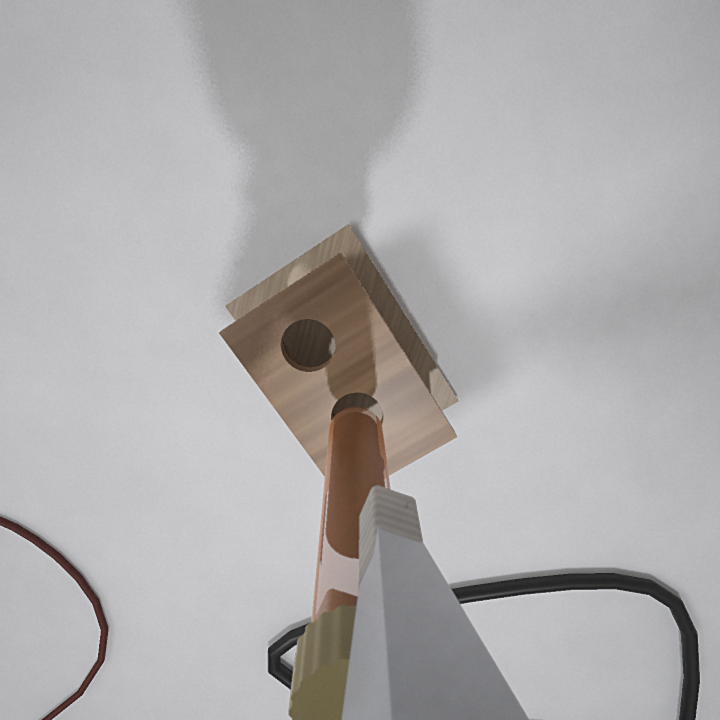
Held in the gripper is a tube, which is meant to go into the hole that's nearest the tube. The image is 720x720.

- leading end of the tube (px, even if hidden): [355, 430]
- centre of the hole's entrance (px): [357, 417]
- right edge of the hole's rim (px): [383, 417]
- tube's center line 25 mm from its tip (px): [356, 481]
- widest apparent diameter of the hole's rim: 52 px
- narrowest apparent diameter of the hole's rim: 48 px
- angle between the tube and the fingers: 2°
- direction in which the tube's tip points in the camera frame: [-0.02, -0.31, 0.95]
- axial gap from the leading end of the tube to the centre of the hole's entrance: 17 mm
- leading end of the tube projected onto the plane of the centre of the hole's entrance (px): [356, 406]
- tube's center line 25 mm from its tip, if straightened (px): [354, 477]
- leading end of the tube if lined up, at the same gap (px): [356, 442]

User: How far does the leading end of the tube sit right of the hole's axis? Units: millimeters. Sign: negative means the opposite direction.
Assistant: 0

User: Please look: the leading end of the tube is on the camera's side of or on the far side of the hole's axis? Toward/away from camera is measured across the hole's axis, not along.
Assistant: camera's side

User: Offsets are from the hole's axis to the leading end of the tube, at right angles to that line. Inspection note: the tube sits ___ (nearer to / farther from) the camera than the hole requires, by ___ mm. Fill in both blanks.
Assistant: Nearer to, 3 mm

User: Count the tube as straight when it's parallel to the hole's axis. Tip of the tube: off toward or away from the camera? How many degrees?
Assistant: Toward, 2°

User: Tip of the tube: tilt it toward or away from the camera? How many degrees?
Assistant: Away, 2°
